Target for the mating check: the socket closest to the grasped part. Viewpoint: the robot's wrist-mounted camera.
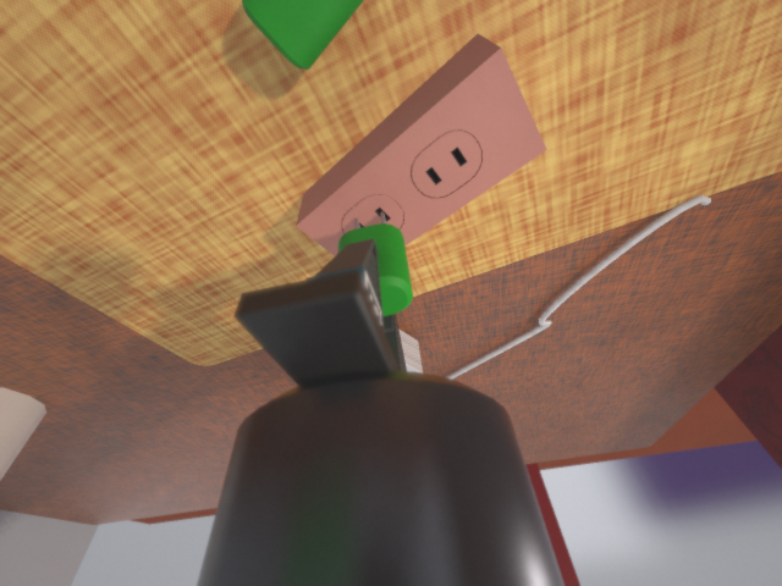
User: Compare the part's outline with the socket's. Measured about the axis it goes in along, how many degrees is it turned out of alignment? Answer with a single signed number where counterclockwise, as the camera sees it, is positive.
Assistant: -27 degrees
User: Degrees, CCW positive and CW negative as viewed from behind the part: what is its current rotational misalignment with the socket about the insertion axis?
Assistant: -27°
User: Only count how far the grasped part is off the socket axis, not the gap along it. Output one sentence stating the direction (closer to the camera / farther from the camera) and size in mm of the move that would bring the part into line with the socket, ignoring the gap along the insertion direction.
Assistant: Move it 1.4 mm farther from the camera.
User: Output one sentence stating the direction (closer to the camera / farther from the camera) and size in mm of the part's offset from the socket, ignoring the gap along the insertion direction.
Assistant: The part is 1.4 mm closer to the camera.
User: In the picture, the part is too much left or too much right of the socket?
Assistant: Too much left
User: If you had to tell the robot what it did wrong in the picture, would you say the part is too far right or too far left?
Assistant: I'd say it's too far left.
